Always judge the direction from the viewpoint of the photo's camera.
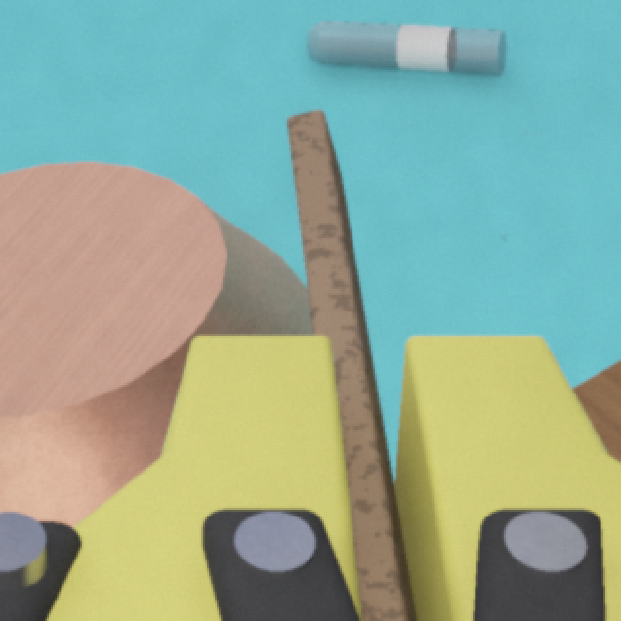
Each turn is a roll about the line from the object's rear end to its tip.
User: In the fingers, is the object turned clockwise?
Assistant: No
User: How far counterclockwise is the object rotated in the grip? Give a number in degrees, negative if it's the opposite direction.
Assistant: 15
